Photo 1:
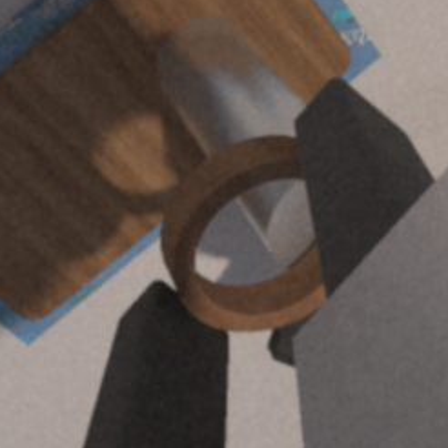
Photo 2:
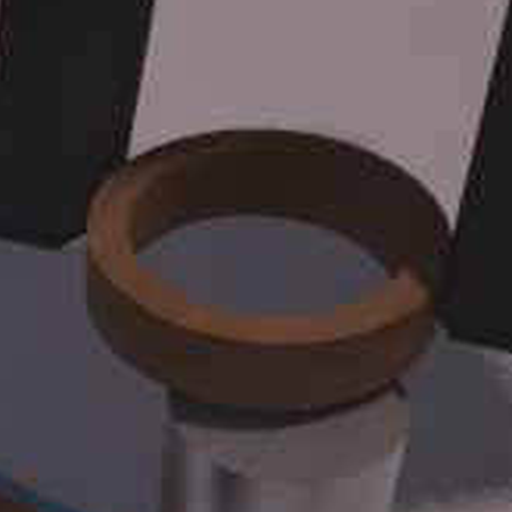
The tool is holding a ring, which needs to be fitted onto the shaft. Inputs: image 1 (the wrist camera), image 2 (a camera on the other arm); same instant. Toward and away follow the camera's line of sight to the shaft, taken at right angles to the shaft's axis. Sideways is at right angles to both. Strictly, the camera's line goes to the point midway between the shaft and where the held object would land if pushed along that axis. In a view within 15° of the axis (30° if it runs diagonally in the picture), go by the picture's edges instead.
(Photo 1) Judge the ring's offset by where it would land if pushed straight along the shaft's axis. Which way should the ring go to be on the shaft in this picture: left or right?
right
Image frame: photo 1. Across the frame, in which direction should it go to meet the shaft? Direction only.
right
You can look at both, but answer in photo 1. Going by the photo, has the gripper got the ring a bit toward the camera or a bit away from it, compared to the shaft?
A bit toward the camera, 8.7 mm.
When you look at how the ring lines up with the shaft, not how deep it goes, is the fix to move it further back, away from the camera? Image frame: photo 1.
Yes
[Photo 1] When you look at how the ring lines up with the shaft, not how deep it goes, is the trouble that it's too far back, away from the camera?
No
